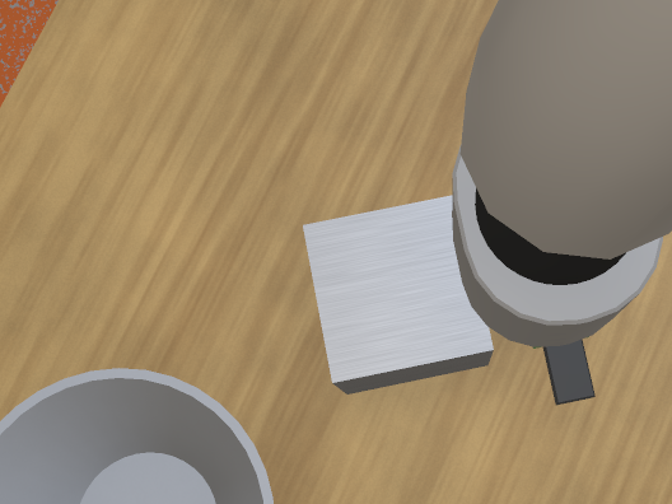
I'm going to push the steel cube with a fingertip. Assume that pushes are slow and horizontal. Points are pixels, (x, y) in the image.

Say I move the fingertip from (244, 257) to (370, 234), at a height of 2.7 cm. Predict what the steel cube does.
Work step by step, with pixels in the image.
In the image, it goes mostly right.
The center of mass is at (400, 299).
The push's line passes above the center of mass.
Pushing right, above the center of mass, turns it clockwise.
Answer: It slides, and turns clockwise by about 20° (seen from above).
